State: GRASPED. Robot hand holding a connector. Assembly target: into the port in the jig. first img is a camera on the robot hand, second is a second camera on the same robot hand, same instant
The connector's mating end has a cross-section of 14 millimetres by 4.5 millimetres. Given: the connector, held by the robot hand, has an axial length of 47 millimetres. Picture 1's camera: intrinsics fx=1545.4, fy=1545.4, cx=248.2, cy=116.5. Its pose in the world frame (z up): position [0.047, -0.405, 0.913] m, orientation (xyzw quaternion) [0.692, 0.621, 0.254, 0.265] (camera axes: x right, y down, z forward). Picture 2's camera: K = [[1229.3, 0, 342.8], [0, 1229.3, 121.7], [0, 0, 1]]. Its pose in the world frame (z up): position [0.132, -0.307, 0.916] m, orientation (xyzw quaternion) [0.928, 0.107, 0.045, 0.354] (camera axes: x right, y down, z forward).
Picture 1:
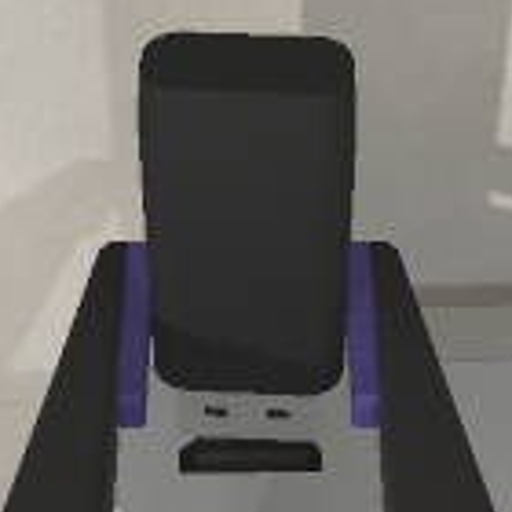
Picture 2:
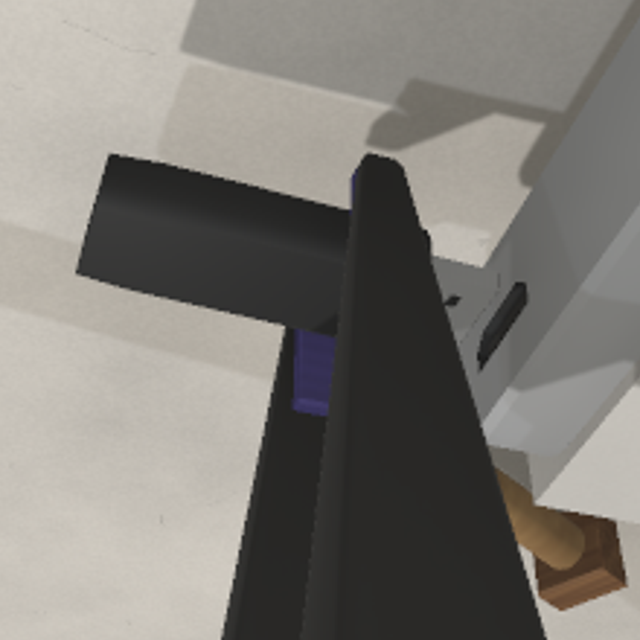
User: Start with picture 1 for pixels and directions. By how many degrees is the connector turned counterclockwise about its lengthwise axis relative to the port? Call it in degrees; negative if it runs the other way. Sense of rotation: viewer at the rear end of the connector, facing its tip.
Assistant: -5

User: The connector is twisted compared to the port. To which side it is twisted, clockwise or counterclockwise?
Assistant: Clockwise

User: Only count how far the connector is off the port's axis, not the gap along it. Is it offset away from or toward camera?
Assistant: Away

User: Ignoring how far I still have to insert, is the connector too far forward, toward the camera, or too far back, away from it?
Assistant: It's too far back.

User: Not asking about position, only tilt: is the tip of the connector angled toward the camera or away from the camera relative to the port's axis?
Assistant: Toward

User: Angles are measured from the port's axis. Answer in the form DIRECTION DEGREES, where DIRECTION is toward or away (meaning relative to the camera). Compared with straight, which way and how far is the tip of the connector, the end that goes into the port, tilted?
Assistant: toward 2
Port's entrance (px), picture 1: (250, 452)
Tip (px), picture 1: (249, 421)
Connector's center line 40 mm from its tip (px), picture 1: (247, 123)
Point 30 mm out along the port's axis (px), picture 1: (250, 253)
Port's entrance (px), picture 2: (501, 322)
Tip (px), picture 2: (475, 307)
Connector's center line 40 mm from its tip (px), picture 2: (148, 228)
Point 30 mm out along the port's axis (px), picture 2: (259, 269)
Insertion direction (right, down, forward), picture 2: [0.95, 0.24, 0.22]
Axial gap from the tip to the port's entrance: 3.1 mm
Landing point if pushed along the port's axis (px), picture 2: (499, 313)
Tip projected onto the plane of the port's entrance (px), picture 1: (249, 439)

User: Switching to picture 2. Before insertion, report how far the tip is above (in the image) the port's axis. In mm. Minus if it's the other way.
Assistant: 1.1

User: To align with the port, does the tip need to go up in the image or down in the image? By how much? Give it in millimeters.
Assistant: Down, 1.1 mm
